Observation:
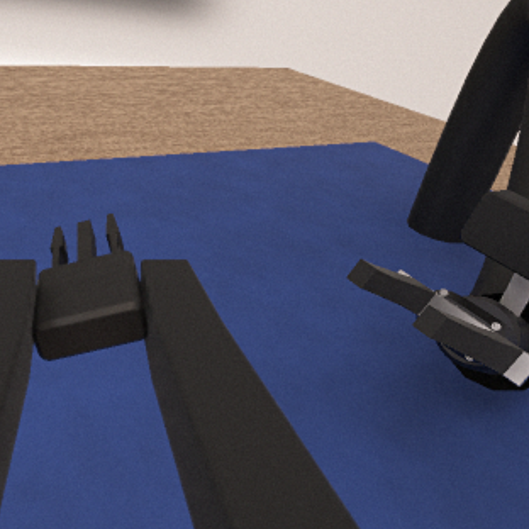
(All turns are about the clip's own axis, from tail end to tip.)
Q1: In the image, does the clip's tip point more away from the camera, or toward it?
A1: Away
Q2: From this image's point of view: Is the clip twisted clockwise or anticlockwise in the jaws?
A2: Anticlockwise
